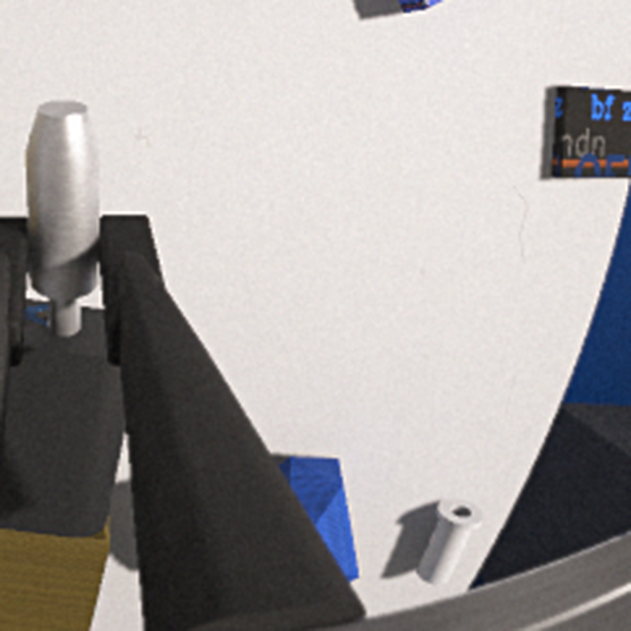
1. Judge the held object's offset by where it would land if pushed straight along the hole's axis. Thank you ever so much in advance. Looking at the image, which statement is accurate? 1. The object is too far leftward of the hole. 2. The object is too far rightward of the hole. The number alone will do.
2
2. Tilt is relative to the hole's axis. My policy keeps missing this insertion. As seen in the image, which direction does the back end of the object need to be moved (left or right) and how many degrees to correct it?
Right, 7.2 degrees
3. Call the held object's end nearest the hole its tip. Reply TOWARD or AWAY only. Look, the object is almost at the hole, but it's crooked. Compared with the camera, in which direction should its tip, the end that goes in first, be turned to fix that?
TOWARD
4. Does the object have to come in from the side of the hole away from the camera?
No
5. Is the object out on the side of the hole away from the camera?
No
